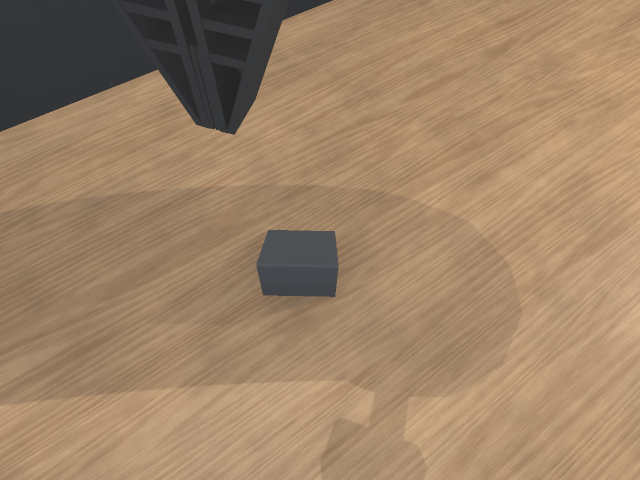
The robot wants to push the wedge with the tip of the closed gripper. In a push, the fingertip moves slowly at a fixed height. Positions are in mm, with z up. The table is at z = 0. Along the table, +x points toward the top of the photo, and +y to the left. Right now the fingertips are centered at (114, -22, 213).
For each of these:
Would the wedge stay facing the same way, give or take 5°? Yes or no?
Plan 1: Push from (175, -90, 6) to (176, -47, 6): No
